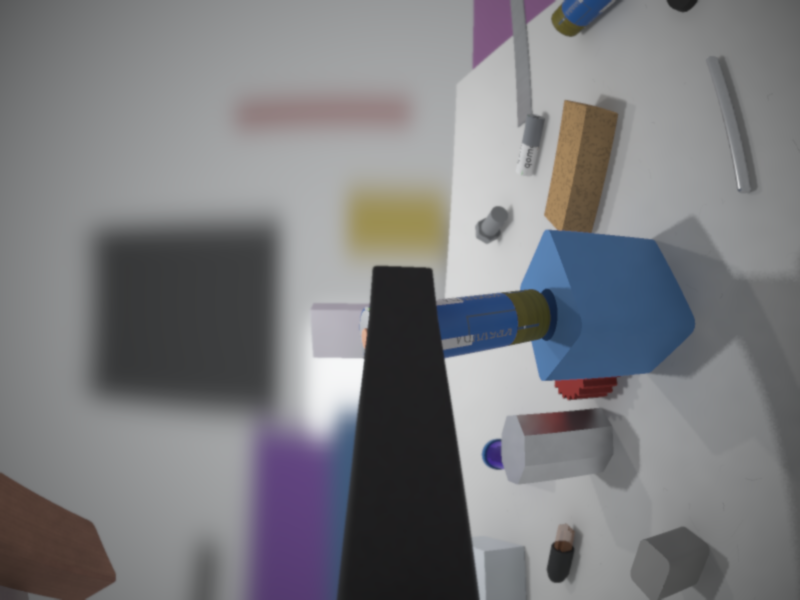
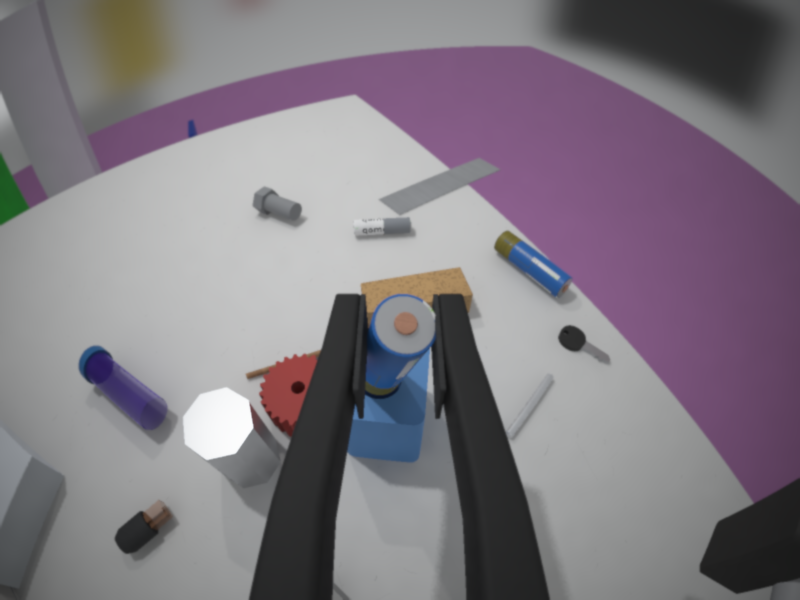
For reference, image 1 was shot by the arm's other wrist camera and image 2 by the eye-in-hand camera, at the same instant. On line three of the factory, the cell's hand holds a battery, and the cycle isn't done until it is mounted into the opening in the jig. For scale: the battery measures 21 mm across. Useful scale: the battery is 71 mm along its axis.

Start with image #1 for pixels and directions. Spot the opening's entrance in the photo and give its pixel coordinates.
(546, 314)

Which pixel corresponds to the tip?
(533, 314)

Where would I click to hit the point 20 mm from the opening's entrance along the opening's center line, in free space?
(500, 314)

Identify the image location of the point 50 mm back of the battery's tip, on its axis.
(423, 331)

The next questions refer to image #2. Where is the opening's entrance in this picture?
(379, 379)

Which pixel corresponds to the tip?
(379, 373)

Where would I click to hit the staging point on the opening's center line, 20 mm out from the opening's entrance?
(377, 357)

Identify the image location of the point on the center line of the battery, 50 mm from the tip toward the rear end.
(395, 343)

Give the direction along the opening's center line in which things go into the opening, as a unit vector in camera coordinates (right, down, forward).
[0.00, 0.66, 0.75]

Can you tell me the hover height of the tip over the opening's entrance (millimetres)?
6 mm

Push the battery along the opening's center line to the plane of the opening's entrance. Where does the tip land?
(379, 379)

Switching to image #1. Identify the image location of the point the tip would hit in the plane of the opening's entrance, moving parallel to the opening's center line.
(546, 314)

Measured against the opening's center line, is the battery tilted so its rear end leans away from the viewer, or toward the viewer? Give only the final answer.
toward

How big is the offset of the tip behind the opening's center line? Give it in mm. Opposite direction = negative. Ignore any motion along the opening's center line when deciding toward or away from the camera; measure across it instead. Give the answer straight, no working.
0

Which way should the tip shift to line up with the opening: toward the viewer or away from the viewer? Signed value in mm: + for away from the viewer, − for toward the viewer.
0

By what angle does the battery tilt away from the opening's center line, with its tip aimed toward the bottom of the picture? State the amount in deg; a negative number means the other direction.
-7

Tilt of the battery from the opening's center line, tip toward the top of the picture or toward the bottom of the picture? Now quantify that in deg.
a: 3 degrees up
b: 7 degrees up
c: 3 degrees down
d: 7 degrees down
b

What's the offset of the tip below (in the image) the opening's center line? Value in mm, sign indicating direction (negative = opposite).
0
